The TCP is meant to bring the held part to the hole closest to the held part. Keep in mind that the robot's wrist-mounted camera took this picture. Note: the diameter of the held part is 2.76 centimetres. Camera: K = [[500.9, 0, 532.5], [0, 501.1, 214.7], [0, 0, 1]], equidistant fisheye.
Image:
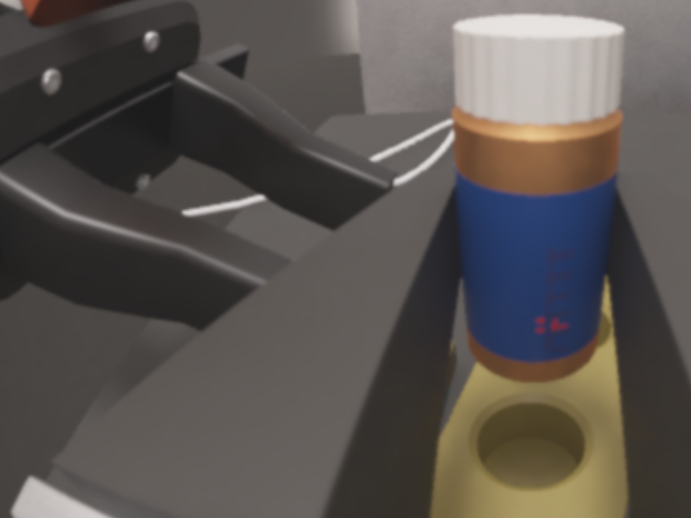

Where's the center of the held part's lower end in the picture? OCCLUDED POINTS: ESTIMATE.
[532, 341]
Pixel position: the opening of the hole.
[531, 438]
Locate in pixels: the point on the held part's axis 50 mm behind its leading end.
[537, 111]
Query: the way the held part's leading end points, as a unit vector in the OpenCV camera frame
[-0.01, 0.87, 0.49]
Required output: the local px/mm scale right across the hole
3.8
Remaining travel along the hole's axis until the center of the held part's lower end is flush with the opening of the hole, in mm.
36 mm
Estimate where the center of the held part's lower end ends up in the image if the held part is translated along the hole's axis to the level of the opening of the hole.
[531, 439]
